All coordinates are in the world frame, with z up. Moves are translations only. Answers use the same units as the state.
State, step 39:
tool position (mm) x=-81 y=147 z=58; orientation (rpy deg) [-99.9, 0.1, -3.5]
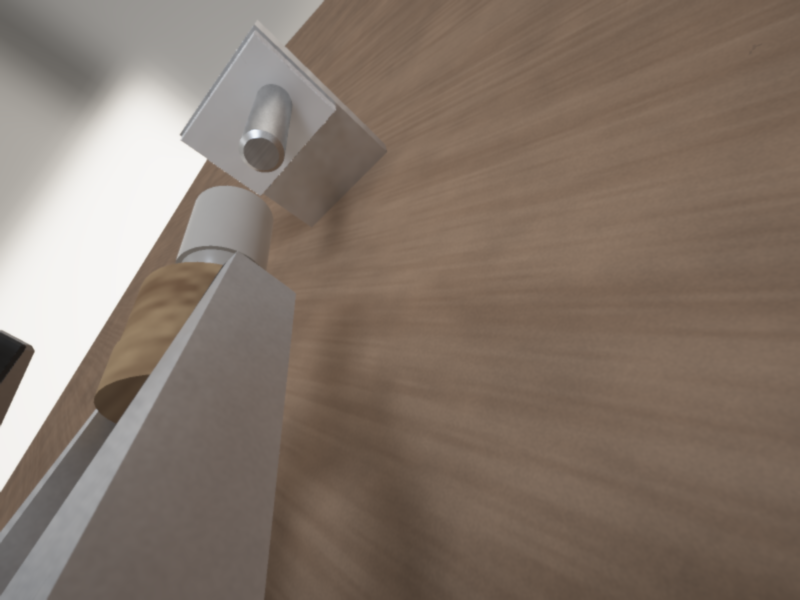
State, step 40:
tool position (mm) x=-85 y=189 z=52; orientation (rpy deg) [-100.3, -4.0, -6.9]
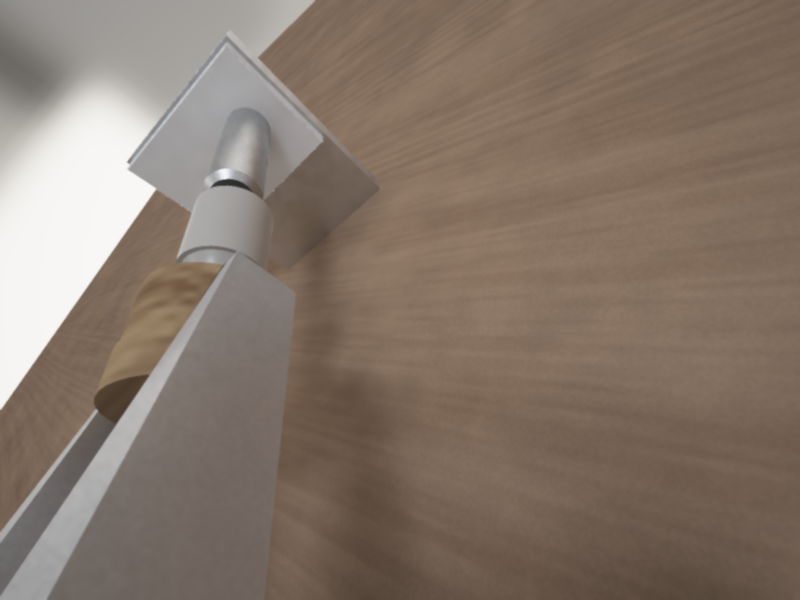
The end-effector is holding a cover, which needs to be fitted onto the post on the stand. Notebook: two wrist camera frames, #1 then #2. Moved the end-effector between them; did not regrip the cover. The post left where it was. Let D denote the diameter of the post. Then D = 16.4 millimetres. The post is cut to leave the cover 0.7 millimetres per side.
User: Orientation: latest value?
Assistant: [-100.3, -4.0, -6.9]
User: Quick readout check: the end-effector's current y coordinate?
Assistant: 189 mm
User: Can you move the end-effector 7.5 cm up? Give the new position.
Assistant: x=-85 y=189 z=127
